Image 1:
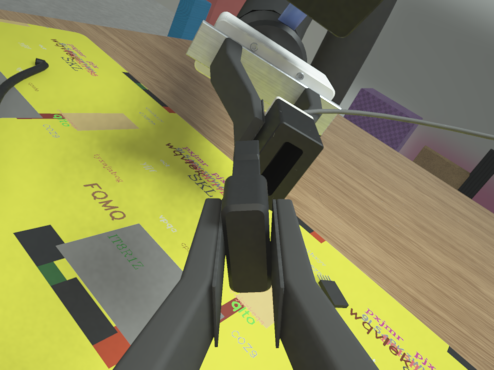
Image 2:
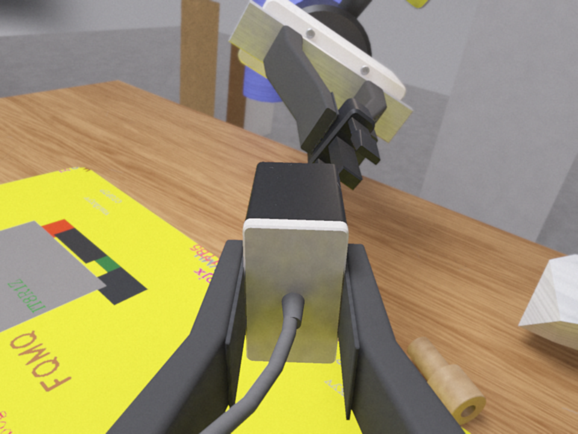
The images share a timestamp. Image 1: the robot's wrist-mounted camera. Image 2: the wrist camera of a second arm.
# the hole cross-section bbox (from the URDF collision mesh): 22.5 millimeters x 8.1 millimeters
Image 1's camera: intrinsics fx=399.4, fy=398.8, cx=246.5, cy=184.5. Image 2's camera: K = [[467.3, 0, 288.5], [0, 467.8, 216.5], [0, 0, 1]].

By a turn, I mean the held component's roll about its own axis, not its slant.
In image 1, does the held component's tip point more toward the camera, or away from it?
Away
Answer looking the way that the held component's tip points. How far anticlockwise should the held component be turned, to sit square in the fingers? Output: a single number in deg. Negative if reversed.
-4
